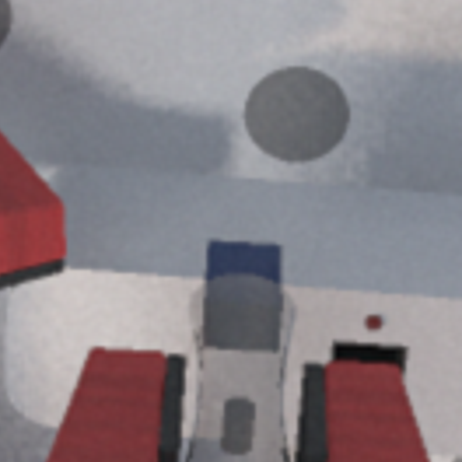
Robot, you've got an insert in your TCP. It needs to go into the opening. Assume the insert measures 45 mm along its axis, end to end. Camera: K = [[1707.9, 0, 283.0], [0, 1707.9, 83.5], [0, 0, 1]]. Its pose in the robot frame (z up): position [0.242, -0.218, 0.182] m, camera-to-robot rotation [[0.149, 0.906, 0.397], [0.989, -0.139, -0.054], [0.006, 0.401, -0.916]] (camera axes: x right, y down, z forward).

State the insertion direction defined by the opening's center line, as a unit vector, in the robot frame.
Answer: [0.00, 0.00, -1.00]
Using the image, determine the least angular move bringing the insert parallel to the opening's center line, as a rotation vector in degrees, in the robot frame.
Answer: [0, 1, 0]
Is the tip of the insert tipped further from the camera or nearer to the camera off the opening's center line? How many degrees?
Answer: 2° further
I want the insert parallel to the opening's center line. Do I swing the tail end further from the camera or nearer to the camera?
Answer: Further
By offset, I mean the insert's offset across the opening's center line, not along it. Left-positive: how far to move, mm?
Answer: -13.4 mm
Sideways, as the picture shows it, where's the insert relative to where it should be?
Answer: Too far left
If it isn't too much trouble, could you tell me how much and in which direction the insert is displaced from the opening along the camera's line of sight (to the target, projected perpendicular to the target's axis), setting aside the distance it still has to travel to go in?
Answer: 15.3 mm toward the camera
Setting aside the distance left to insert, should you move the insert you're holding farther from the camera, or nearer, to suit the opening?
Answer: Farther
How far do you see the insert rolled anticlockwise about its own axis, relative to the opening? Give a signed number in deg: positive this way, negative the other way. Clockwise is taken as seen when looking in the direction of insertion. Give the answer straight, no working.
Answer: 1
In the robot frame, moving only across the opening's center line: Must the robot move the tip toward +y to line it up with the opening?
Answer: Yes
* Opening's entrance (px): (367, 366)
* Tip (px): (243, 263)
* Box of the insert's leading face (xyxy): [204, 238, 281, 287]
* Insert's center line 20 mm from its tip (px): (240, 359)
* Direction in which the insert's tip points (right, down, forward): [-0.01, -0.38, 0.93]
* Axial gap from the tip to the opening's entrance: 2.5 mm
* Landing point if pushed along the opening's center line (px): (243, 251)
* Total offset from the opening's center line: 20.4 mm
